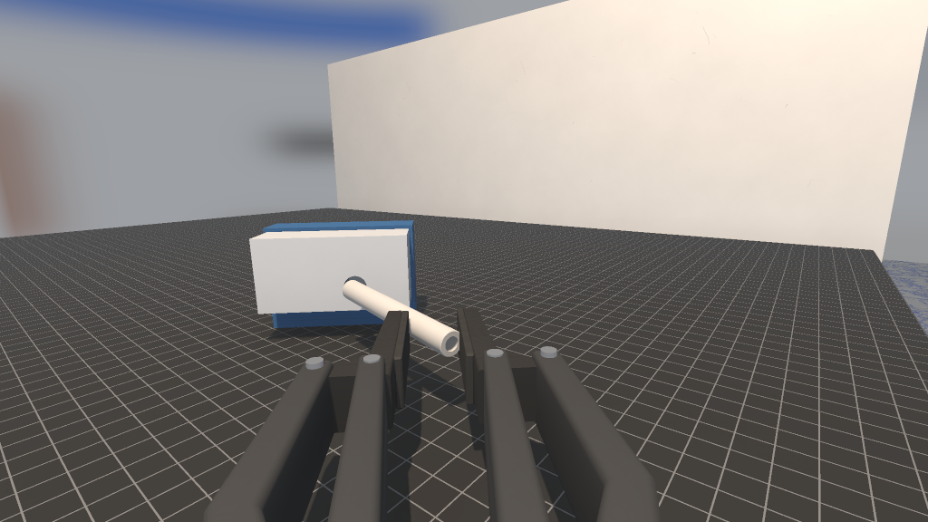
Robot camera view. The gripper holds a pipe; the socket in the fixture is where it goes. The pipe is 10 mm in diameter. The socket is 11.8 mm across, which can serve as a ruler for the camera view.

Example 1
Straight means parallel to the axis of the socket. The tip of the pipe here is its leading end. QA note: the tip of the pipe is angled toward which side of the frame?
Left

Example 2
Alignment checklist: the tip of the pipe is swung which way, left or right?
left

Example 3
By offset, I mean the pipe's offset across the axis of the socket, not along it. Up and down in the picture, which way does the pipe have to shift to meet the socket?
Down
